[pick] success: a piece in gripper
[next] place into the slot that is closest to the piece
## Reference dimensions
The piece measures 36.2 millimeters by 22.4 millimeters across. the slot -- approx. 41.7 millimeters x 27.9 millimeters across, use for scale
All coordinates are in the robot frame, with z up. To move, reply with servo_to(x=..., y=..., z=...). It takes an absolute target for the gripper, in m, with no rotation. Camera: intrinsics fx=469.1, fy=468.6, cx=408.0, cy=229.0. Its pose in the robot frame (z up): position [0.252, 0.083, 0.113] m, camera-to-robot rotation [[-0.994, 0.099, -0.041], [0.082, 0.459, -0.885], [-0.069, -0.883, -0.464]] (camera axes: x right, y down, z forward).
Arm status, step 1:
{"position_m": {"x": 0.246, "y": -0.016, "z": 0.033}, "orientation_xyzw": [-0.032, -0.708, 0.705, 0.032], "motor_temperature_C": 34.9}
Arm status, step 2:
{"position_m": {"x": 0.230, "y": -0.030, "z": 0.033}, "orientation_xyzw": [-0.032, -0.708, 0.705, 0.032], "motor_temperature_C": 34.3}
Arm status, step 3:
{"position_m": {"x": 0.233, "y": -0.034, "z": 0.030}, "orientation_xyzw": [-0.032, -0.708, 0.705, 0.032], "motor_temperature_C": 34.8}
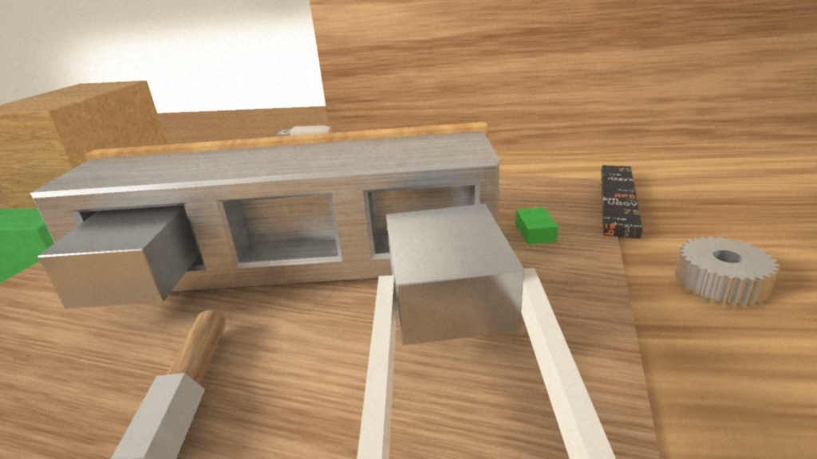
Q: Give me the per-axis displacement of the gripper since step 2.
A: {"x": 0.003, "y": -0.004, "z": -0.003}
